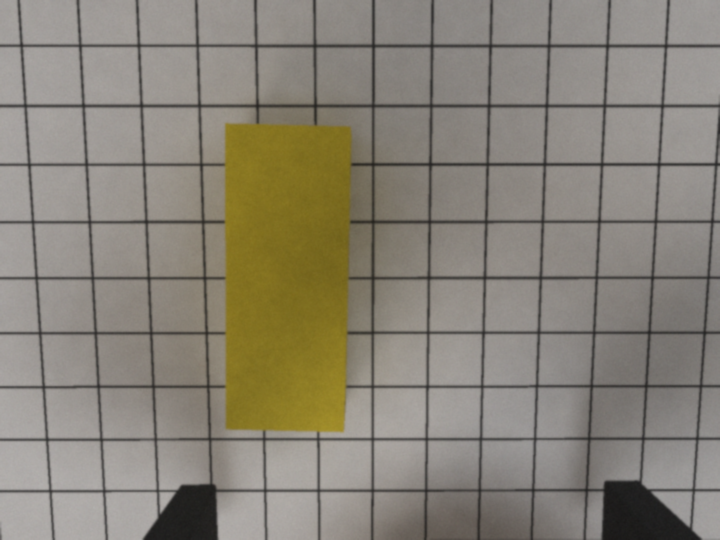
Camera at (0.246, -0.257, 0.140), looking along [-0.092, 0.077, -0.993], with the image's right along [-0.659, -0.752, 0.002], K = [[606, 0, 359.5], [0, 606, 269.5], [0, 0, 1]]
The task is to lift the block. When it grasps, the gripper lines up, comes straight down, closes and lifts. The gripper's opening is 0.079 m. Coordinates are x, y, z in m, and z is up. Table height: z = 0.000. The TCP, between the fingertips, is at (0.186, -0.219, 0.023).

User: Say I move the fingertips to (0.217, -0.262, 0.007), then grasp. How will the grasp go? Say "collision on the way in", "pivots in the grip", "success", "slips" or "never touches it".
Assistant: collision on the way in
